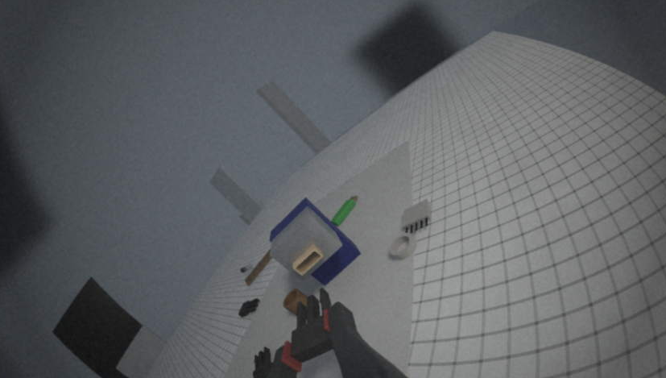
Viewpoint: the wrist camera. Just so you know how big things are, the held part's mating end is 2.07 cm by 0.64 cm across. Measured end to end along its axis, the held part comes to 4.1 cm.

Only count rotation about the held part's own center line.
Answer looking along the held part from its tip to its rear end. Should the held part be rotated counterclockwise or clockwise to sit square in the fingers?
clockwise
